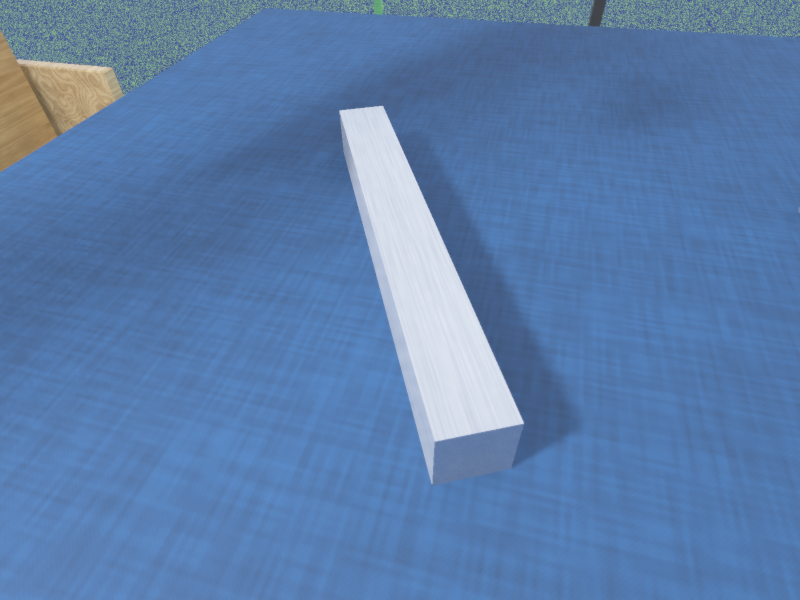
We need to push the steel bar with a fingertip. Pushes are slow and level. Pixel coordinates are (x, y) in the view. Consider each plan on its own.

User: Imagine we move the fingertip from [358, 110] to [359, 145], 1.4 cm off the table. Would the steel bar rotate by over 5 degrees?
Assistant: No.

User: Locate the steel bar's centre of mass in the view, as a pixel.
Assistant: [399, 237]

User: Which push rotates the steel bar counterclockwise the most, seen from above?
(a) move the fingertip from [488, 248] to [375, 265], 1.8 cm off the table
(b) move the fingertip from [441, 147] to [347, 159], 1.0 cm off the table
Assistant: (b)
